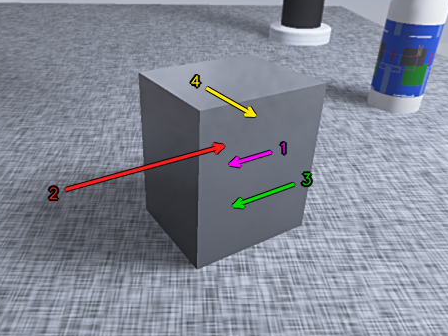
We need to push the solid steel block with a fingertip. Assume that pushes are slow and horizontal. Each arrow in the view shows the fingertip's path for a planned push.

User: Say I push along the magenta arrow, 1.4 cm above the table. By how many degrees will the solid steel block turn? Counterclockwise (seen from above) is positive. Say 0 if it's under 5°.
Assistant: 15
